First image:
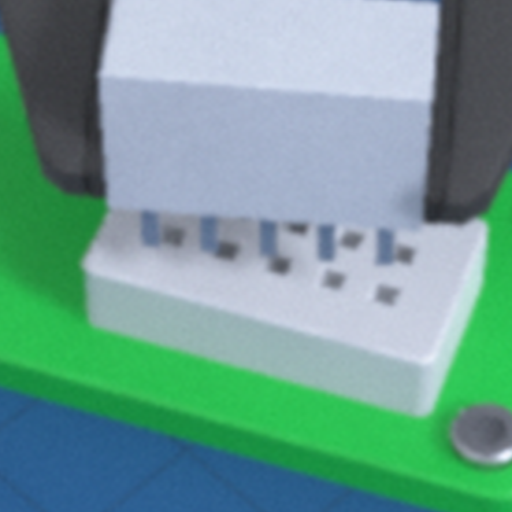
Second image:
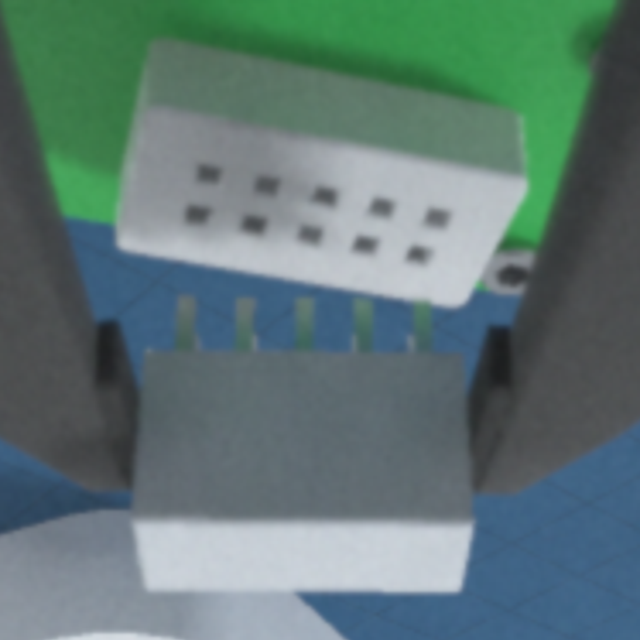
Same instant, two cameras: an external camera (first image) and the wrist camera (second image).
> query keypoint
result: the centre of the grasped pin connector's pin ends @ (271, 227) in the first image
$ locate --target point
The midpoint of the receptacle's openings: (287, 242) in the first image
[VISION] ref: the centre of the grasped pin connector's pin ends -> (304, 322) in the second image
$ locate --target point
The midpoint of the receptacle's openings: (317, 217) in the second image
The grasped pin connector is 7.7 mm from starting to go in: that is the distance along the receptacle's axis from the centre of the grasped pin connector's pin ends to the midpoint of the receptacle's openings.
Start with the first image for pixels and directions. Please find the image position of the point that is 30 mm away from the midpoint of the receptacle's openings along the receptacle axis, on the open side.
(290, 9)
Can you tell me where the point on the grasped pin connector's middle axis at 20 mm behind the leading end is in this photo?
(271, 70)
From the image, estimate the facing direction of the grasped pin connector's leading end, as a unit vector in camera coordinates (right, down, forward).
[-0.07, 0.62, 0.78]
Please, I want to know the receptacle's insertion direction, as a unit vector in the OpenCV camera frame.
[-0.07, 0.62, 0.78]
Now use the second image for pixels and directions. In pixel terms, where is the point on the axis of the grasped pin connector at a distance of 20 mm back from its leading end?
(302, 515)
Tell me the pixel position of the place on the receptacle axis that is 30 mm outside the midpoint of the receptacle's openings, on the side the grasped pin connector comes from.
(316, 507)
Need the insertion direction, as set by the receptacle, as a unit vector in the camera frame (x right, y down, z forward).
[0.00, -0.86, 0.51]
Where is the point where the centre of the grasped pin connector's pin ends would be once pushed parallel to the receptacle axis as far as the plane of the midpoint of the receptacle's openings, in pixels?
(304, 254)
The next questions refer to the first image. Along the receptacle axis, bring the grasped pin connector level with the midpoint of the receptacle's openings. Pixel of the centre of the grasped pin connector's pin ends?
(271, 283)
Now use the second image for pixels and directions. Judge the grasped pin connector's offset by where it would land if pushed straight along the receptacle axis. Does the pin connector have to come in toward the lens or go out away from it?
in
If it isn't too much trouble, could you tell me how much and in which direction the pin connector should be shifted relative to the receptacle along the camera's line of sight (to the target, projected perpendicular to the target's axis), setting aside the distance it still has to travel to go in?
4.9 mm toward the camera
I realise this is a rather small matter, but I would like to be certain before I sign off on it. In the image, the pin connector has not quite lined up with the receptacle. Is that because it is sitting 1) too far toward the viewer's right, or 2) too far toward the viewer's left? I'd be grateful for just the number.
2
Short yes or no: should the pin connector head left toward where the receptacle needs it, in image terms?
No
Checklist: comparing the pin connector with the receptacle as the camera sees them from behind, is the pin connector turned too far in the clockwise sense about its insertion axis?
No
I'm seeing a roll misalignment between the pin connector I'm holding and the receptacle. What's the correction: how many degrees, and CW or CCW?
14° CW
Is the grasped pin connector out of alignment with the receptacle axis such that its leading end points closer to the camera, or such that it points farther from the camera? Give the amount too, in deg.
0 degrees
